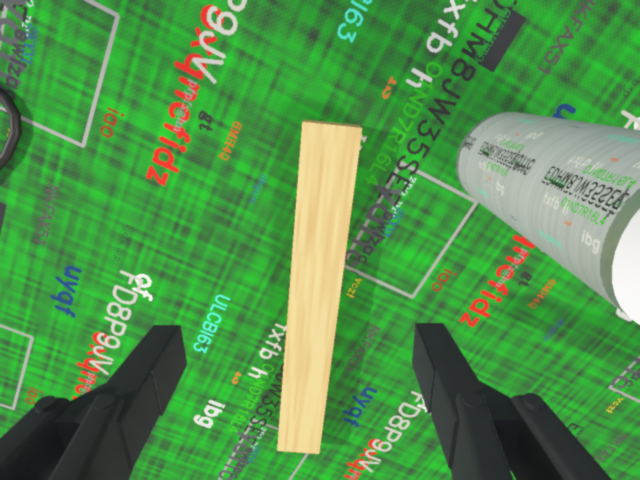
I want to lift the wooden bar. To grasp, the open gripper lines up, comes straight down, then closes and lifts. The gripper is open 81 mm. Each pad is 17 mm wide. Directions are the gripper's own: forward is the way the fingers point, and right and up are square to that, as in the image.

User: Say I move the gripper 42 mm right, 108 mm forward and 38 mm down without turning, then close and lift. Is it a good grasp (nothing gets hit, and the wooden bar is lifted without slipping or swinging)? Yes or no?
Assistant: No

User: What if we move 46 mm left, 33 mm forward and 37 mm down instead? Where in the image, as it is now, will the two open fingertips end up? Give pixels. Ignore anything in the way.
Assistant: (122, 368) and (294, 366)

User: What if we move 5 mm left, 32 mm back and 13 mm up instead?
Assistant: (118, 377) and (422, 375)

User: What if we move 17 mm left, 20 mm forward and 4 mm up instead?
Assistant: (158, 306) and (361, 304)

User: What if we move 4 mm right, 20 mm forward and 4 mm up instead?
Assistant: (208, 306) and (412, 304)

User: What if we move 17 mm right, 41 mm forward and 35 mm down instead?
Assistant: (256, 352) and (424, 351)

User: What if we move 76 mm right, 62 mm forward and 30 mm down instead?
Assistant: (374, 319) and (529, 317)

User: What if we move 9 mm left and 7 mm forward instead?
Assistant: (166, 333) and (385, 331)

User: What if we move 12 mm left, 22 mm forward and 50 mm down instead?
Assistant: (189, 405) and (368, 404)
